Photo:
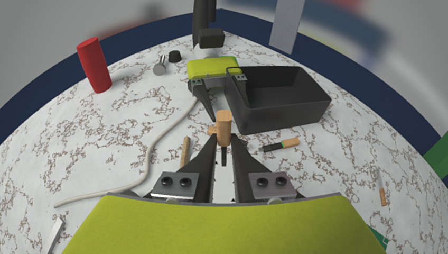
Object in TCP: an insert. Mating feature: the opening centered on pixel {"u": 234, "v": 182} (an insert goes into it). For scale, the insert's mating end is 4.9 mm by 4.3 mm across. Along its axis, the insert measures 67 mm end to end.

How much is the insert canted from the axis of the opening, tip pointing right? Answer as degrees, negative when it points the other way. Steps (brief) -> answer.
Tip at [224, 165]
50 mm back along its center line: [224, 131]
If it were straight, that would be at [228, 135]
The difference has a component of 5.0 px left
At about 1.28 px/mm, that's 5.0 / 1.28 = 3.9 mm
Its tail end leans asin(3.9 / 50) = 4° that way, so its tip points right
Answer: +4
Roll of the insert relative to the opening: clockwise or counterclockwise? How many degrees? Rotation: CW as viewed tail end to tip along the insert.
Hard to tell from this view: probably between 46° clockwise and 16° counterclockwise. A closer look or another angle would help.
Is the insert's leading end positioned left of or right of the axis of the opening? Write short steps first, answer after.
Tip at [224, 165], opening at [234, 182]
Gap along the axis ≈ 37.6 mm
Pushed straight in, it lands at [222, 179]
Its miss has a component of 12.9 px left
Scale that way ≈ 0.83 px/mm
Offset = 12.9 / 0.83 = 15.5 mm
Answer: left
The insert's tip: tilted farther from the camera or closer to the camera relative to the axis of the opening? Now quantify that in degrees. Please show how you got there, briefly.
If it were straight, the insert would be seen about 28° from end-on
It's seen about 32° from end-on
Its tail end leans 32 - 28 = 4° farther from the camera, so its tip points closer to the camera
Answer: 4° closer
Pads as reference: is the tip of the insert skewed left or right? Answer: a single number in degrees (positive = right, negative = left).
0
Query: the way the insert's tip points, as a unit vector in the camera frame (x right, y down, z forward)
[0.00, 0.71, 0.71]
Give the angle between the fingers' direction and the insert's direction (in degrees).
64
